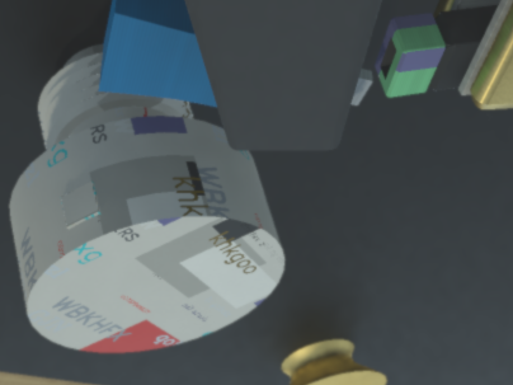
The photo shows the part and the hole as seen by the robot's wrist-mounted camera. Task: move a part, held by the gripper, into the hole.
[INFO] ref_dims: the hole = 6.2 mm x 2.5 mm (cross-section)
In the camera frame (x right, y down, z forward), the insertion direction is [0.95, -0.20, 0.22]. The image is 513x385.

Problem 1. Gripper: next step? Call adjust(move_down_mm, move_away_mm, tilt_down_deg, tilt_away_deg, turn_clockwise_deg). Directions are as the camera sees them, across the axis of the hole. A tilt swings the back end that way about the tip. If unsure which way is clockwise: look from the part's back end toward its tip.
adjust(-3.6, -1.4, 19, -1, 0)
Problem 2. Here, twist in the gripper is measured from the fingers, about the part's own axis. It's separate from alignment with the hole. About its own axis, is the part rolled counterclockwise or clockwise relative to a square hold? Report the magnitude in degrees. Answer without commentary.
0°
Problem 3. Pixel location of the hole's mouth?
[388, 58]
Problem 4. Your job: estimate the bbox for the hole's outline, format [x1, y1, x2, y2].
[380, 36, 396, 80]
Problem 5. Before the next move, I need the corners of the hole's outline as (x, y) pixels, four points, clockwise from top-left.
[391, 36], [396, 50], [385, 80], [380, 66]
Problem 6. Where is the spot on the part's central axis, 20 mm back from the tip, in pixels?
[228, 57]
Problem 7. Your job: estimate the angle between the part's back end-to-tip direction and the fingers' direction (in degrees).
71
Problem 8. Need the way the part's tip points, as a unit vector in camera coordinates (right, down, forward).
[0.95, 0.13, 0.29]
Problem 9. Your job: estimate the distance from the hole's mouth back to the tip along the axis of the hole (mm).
3
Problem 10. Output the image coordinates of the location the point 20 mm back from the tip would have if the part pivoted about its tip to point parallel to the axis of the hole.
[228, 108]
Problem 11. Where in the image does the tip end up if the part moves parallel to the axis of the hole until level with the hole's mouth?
[386, 85]
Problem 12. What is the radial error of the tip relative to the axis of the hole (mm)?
4
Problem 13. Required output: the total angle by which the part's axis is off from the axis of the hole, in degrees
19
